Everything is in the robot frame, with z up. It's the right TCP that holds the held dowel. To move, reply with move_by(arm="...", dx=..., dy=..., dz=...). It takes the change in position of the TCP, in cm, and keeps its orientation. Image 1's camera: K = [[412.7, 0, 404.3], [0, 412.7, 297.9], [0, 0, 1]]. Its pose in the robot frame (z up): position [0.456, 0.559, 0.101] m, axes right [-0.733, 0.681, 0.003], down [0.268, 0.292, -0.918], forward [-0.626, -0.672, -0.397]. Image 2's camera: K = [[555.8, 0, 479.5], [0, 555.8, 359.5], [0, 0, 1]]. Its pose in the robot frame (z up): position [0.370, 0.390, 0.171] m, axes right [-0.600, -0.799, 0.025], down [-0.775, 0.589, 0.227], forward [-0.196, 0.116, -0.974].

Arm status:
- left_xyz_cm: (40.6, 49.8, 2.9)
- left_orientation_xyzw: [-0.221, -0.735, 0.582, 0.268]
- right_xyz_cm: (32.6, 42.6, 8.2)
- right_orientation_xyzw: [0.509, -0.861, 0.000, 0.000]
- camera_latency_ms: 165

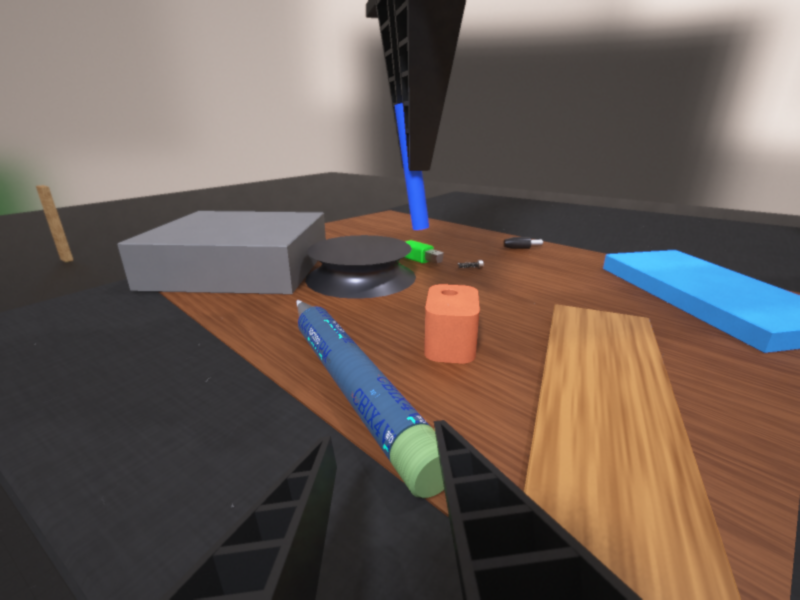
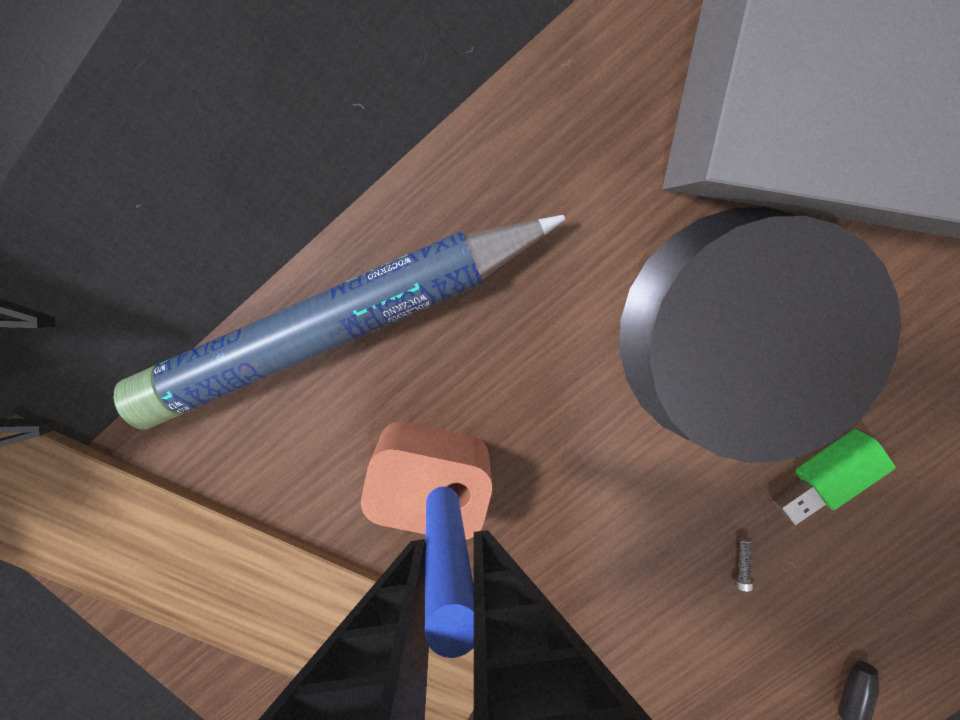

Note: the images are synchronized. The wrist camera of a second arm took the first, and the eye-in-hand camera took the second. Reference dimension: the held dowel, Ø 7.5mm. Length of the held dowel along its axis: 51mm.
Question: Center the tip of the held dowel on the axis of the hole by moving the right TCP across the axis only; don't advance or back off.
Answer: move_by(arm="right", dx=-1.4, dy=0.7, dz=0.0)
